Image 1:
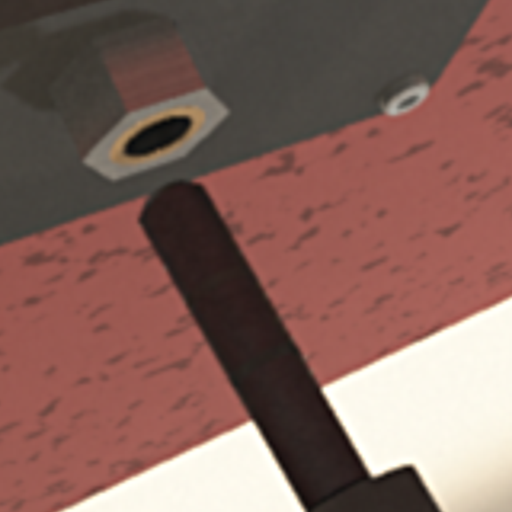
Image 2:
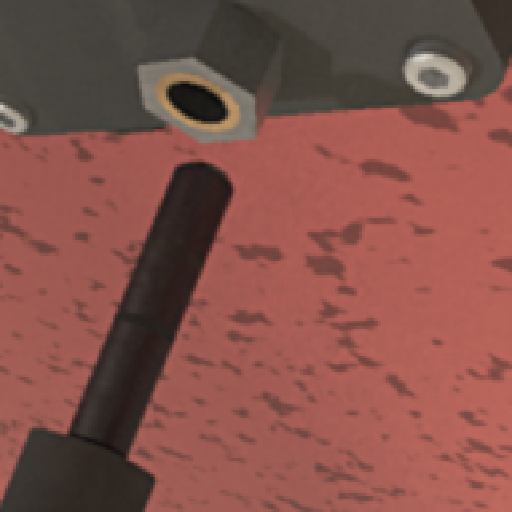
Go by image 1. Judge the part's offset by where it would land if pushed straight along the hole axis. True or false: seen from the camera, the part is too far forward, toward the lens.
True

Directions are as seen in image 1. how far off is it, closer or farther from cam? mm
closer, 3.4 mm

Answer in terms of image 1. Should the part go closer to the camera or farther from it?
Farther

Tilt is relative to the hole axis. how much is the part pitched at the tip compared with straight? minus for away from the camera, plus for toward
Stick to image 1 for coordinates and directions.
-4.1°

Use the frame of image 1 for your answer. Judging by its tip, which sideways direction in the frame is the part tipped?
Left

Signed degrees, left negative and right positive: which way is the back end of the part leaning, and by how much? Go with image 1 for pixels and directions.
+3.4°

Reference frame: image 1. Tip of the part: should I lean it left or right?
Right.

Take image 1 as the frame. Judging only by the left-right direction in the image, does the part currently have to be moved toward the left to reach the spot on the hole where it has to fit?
No
